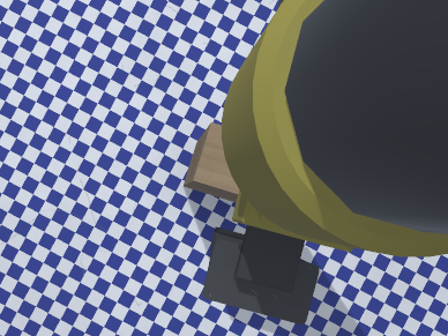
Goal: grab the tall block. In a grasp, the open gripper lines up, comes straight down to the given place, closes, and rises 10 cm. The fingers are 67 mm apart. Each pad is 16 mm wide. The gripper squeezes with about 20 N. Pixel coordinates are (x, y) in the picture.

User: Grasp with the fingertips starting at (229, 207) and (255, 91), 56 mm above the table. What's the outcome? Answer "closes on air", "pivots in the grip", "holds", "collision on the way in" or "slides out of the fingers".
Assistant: holds
